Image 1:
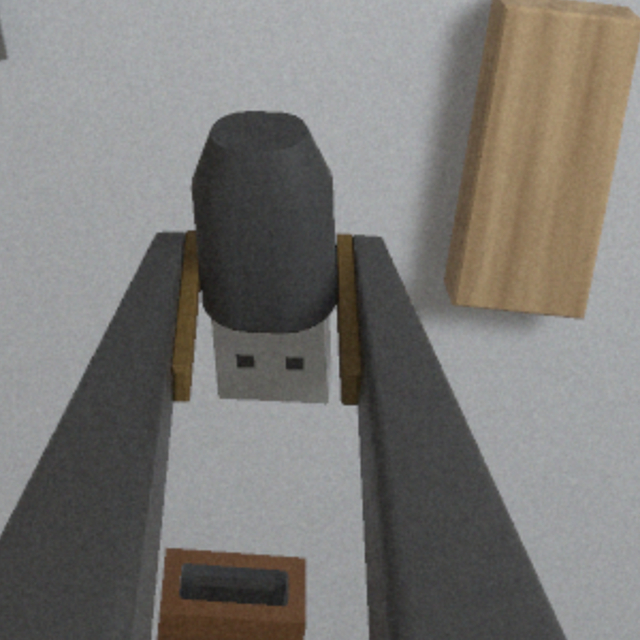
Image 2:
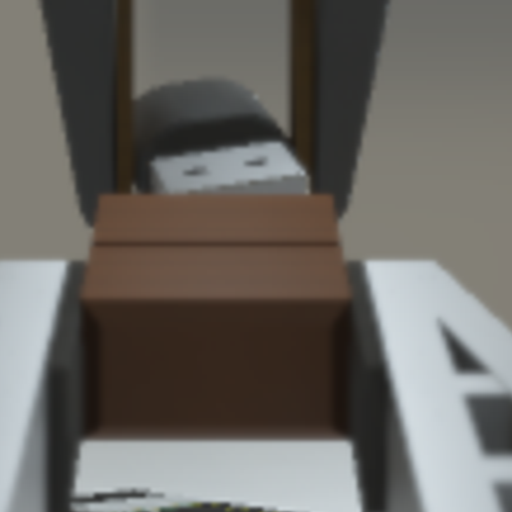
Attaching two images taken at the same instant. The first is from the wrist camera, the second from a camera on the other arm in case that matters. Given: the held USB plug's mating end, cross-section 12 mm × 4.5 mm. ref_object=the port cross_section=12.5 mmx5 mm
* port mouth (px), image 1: (234, 584)
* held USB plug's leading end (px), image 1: (275, 388)
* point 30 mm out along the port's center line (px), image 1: (259, 388)
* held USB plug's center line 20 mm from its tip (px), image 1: (265, 240)
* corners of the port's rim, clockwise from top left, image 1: (181, 563), (288, 570), (288, 606), (178, 599)
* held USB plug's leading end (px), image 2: (240, 210)
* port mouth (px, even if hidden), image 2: (216, 256)
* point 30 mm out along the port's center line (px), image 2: (216, 160)
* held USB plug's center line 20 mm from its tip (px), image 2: (205, 153)
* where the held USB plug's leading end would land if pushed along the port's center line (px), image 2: (243, 303)
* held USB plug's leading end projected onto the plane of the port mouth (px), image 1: (252, 561)
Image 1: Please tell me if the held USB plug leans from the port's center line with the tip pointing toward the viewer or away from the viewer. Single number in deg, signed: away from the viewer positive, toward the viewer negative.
1
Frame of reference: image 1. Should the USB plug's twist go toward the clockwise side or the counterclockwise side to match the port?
counterclockwise
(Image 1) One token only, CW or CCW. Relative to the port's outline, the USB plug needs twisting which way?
CCW
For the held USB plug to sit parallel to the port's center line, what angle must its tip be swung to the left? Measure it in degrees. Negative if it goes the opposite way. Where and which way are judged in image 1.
9
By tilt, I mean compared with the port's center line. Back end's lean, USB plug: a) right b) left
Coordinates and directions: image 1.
b
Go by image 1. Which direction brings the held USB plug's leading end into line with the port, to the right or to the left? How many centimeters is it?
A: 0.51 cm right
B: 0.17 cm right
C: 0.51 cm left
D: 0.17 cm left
D
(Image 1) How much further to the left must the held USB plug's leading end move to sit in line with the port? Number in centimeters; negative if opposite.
0.17
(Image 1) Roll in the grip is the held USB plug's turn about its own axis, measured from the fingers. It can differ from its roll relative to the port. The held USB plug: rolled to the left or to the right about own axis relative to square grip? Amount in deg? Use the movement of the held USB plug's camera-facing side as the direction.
7° left
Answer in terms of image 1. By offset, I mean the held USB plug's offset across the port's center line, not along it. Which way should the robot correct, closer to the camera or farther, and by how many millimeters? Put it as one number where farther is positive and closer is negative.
-3.6 mm
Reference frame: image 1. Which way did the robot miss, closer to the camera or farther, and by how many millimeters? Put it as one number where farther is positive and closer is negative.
+3.6 mm
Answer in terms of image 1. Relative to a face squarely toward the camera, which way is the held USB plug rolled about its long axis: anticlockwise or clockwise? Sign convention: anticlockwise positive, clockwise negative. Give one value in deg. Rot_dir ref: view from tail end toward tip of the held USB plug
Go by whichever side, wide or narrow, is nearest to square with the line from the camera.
-10
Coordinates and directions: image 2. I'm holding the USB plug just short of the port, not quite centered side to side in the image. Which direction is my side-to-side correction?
Leftward.
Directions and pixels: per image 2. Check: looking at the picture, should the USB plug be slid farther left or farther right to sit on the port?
Farther left
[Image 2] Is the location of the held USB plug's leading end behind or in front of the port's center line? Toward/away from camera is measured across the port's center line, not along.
behind
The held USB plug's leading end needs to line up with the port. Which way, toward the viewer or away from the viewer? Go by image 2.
toward
